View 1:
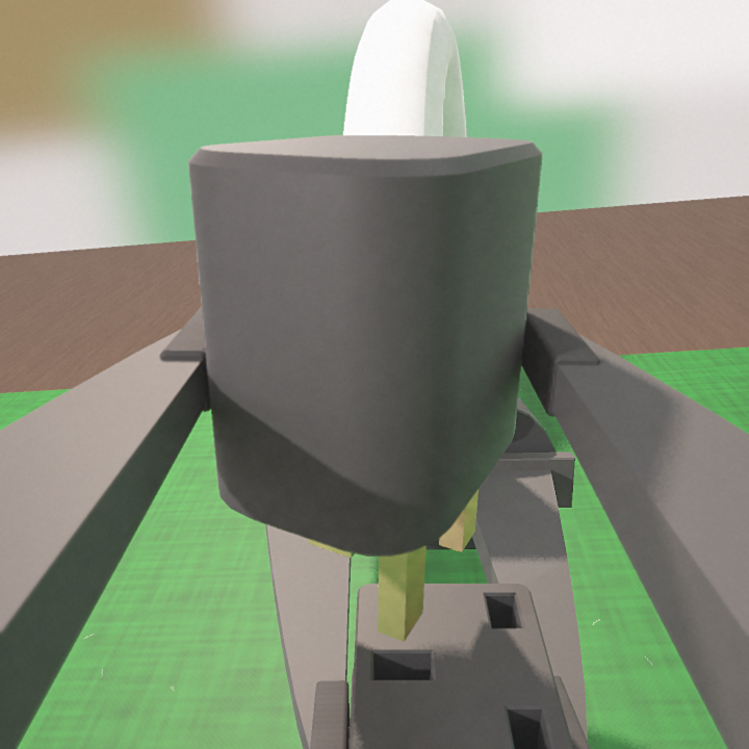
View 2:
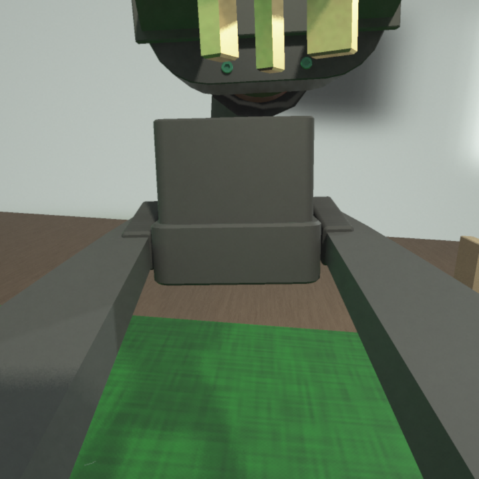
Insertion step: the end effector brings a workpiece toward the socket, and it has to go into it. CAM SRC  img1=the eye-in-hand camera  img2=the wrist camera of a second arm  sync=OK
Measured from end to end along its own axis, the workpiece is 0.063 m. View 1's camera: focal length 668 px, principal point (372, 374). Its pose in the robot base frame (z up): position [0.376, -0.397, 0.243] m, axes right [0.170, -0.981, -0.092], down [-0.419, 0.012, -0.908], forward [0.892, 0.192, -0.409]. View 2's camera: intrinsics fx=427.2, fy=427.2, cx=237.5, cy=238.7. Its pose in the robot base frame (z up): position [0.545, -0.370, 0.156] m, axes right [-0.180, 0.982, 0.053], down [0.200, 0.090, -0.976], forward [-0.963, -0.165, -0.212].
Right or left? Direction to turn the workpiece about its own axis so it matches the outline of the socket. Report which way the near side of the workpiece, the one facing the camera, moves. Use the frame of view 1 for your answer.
right
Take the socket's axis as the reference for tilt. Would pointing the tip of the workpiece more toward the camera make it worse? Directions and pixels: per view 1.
Yes
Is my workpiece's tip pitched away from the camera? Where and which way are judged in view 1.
No.
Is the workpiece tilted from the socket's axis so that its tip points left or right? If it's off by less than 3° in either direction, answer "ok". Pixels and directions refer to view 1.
ok
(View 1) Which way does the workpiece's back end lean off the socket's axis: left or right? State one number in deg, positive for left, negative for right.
-1
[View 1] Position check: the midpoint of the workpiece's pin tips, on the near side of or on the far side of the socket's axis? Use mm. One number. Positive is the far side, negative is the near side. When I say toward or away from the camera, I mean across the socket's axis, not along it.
10.4
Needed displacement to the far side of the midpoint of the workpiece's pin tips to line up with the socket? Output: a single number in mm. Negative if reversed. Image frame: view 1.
-10.4
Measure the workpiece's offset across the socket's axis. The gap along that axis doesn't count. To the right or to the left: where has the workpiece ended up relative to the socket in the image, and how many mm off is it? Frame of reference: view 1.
To the left, 11.9 mm
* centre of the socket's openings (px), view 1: (452, 664)
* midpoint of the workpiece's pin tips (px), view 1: (376, 560)
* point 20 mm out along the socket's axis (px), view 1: (457, 561)
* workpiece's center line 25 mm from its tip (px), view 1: (378, 419)
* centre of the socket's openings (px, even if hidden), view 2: (235, 124)
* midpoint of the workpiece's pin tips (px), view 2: (293, 60)
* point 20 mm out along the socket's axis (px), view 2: (233, 26)
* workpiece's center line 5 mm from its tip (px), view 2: (292, 31)
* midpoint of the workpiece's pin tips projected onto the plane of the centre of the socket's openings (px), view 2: (292, 118)
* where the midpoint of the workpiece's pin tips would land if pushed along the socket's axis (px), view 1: (377, 610)
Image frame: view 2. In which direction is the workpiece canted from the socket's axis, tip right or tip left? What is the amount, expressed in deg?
1° right
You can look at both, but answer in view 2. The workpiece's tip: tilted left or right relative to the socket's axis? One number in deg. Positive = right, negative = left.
1
